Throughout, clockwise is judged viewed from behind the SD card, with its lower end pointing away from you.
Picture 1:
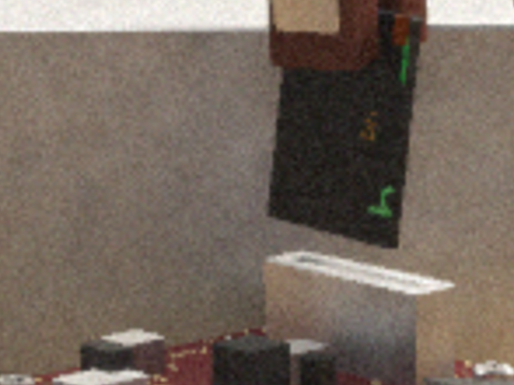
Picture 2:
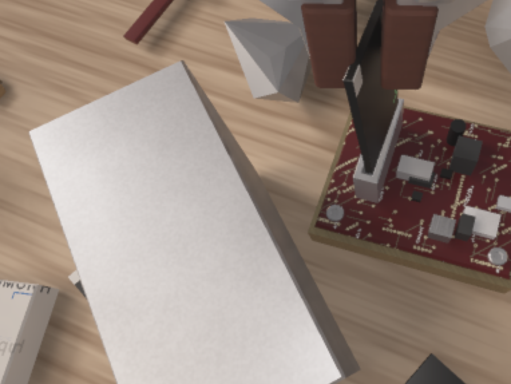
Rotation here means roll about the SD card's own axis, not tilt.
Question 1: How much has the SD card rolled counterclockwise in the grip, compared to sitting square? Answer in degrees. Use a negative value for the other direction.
-17
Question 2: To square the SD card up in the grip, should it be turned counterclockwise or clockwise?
counterclockwise
